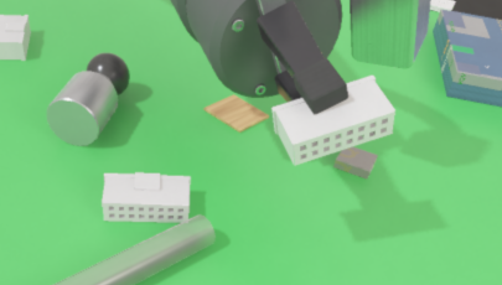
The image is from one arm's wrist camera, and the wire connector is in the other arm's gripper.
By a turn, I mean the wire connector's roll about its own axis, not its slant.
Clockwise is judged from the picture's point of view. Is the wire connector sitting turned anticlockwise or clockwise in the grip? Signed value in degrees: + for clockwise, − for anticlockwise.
9
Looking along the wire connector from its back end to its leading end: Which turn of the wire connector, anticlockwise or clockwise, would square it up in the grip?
clockwise
